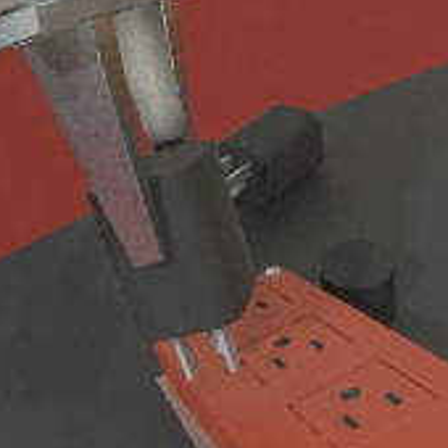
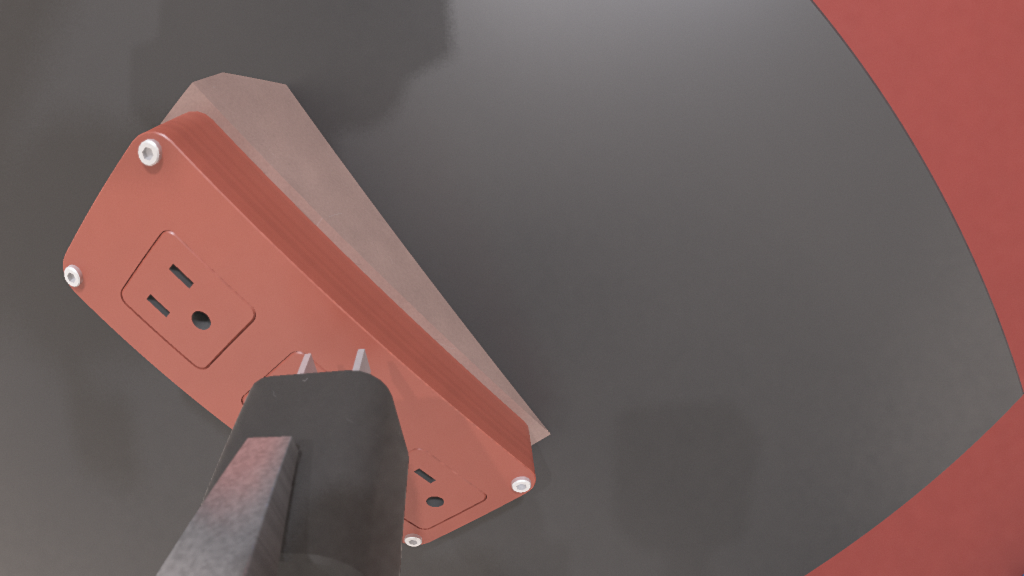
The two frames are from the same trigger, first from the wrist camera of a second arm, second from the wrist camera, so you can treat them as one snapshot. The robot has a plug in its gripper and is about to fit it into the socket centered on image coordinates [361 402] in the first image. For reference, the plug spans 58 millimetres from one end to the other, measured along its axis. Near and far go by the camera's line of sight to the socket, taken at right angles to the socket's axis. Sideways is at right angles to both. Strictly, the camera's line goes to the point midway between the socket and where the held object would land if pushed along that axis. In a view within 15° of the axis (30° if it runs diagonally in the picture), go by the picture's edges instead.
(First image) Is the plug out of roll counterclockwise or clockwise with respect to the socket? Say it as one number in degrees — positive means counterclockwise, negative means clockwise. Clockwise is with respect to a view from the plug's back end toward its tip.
-34

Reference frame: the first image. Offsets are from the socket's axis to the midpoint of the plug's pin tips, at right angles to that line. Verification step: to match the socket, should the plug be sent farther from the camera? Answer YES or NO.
NO

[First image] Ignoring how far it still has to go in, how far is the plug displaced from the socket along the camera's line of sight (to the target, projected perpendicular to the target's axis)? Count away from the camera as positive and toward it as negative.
+31.0 mm

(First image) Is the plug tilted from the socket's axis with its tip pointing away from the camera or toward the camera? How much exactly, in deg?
0°

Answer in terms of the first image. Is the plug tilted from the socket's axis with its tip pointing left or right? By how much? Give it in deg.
0°

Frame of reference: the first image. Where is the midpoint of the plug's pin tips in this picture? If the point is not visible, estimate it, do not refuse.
(219, 360)

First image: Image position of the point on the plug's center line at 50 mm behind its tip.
(160, 192)

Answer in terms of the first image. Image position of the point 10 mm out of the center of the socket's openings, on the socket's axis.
(351, 368)

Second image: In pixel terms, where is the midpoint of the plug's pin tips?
(343, 379)

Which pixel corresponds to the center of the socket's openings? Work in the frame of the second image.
(184, 305)

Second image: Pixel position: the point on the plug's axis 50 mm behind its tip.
(297, 568)

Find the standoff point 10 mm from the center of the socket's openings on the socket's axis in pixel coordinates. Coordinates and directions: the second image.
(166, 327)

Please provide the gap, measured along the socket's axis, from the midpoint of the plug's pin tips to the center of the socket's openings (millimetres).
8.9 mm

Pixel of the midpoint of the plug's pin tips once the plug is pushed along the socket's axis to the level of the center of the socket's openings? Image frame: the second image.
(350, 356)

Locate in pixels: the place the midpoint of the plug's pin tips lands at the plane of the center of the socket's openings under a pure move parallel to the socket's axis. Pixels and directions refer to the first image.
(229, 387)

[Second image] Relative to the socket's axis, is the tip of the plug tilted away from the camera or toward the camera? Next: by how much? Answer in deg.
0°
